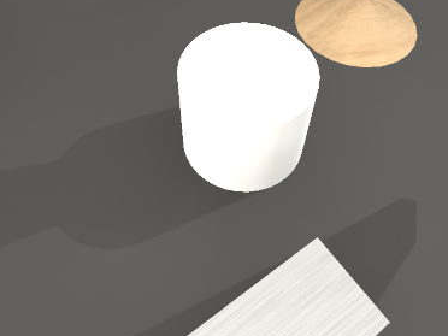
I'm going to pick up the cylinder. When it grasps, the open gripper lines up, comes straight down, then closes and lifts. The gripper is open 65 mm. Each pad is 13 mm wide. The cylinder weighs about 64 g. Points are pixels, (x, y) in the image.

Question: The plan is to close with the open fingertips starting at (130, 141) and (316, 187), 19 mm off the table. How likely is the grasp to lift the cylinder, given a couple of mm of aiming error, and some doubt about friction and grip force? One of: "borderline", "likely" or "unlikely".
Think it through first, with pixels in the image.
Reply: Way in: clear.
The fingers overlap it by 21 mm from their tips.
They meet a corner or a slope.
That's too steep for friction to hold.
Answer: unlikely
